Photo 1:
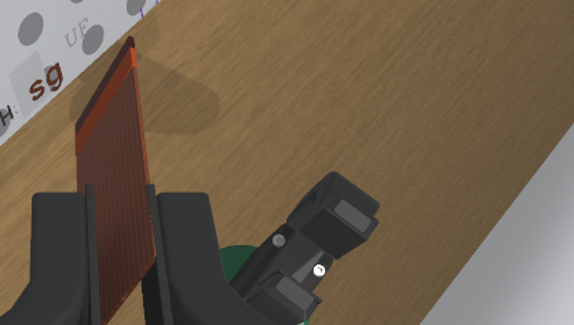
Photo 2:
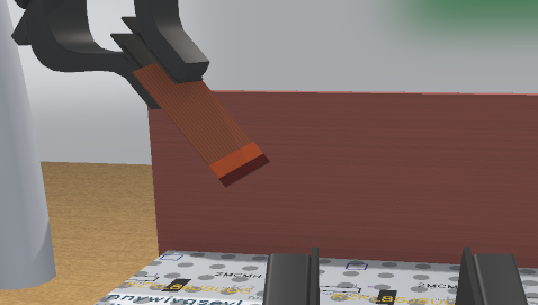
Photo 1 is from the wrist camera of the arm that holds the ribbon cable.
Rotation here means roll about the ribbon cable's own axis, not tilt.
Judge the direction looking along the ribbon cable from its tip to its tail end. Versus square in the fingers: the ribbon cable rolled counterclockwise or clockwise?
counterclockwise
